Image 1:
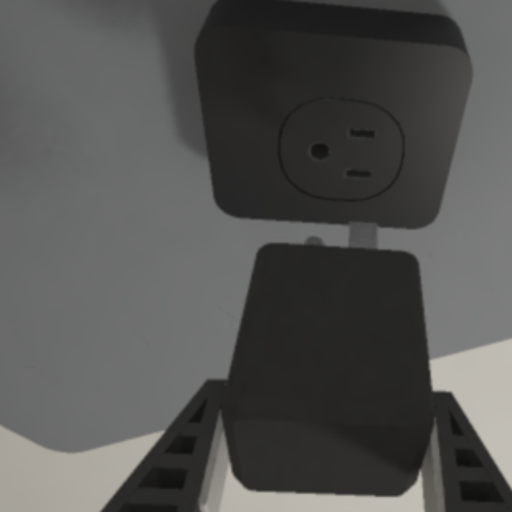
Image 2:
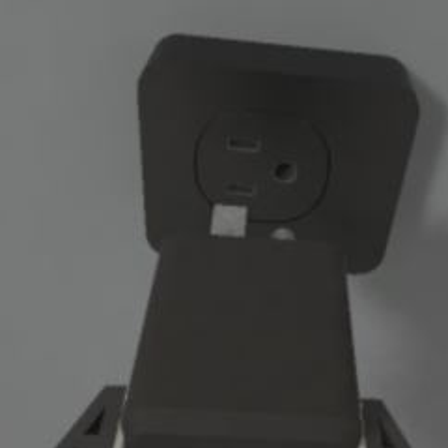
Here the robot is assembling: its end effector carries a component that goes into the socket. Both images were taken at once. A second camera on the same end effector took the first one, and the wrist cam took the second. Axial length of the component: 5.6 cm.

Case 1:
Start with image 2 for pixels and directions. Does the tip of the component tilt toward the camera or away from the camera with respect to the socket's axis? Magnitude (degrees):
4° toward

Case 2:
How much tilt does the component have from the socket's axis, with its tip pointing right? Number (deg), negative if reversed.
-1

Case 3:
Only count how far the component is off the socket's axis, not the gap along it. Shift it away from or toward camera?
Away

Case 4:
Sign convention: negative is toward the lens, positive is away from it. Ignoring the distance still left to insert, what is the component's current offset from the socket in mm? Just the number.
-3
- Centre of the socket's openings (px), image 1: (341, 153)
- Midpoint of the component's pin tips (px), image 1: (339, 244)
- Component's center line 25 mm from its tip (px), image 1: (334, 321)
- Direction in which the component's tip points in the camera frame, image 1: [0.01, -0.70, 0.72]
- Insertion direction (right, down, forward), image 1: [-0.01, -0.74, 0.67]
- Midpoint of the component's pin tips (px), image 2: (254, 234)
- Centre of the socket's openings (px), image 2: (262, 170)
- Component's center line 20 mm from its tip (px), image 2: (250, 302)
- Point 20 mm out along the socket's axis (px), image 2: (257, 213)
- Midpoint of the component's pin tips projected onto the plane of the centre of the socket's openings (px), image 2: (262, 158)
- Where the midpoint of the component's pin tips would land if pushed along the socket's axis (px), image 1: (341, 164)

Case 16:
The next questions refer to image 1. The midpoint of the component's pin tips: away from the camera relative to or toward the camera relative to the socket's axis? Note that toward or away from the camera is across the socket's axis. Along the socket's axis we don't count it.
Away

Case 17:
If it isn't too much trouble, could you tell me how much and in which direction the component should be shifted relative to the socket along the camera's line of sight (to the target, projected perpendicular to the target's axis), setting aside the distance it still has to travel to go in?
3 mm toward the camera
